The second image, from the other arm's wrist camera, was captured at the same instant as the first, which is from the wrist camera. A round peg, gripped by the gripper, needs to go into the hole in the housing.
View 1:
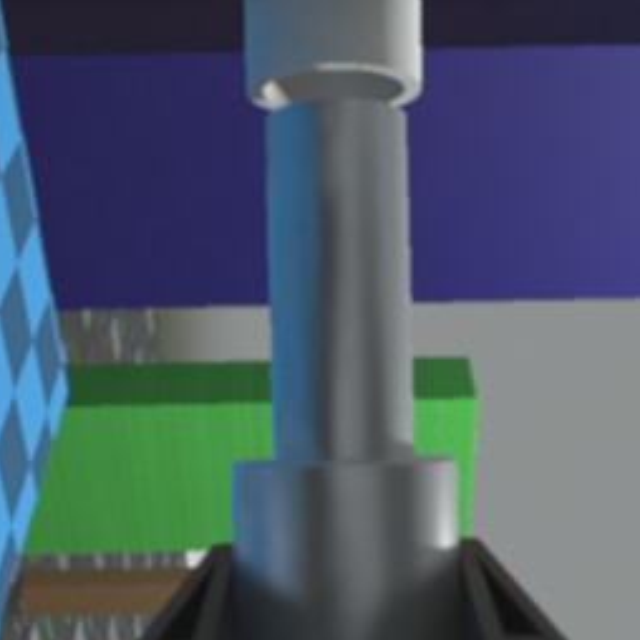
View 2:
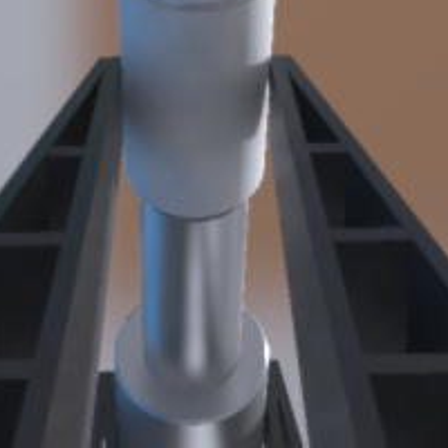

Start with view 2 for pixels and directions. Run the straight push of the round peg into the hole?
Yes. It's lined up and straight, so guide it straight in.

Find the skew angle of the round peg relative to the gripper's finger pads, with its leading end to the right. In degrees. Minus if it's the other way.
0

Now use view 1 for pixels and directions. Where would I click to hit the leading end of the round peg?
[335, 118]

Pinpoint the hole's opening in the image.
[334, 91]

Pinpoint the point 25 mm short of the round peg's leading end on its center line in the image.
[341, 352]

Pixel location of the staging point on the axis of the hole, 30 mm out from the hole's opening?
[341, 371]

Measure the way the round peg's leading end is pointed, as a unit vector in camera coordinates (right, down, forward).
[-0.02, -1.00, 0.03]

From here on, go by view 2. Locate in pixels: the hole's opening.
[193, 163]

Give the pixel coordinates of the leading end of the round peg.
[194, 179]

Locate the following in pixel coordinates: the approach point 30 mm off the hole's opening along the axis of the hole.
[191, 310]

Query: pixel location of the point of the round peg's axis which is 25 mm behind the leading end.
[192, 301]

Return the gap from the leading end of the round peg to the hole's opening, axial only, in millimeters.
3 mm

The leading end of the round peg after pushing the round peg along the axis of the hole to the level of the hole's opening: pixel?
[194, 163]

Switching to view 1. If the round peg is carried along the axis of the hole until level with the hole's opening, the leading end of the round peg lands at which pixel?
[334, 91]
